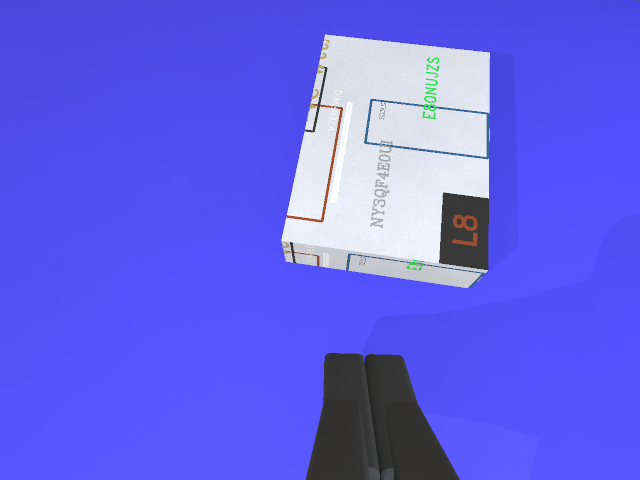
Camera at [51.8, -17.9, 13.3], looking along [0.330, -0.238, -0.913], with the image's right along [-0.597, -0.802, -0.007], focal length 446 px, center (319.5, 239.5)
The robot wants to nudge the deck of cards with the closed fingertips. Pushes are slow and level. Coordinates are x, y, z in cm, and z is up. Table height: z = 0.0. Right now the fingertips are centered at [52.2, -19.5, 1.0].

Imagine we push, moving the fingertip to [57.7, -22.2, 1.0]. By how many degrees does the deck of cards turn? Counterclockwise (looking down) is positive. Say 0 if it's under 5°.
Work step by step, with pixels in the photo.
The push goes from [362, 387] to [321, 187].
In the photo, it goes mostly up.
The center of mass is at [392, 152].
The push's line passes left of the center of mass.
Pushing up, left of the center of mass, turns it clockwise.
Answer: -17

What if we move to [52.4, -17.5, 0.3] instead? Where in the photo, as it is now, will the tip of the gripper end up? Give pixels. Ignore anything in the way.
[297, 426]

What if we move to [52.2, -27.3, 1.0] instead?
[562, 226]
